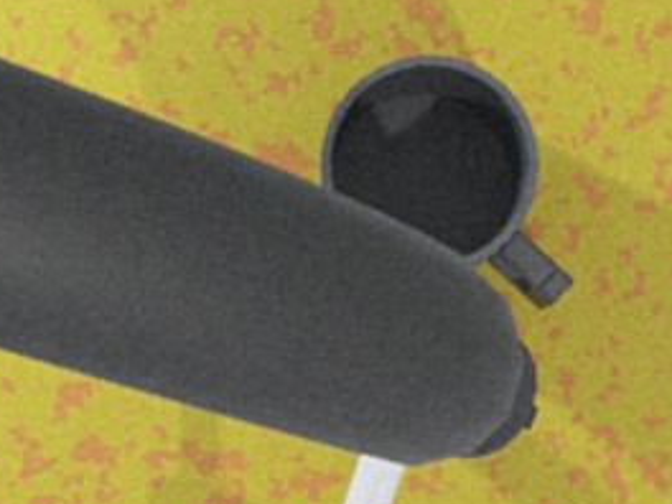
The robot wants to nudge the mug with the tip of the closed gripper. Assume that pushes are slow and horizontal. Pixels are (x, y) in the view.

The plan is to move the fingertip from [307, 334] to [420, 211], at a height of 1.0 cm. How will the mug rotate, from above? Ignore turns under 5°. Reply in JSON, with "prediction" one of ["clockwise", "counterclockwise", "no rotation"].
{"prediction": "no rotation"}
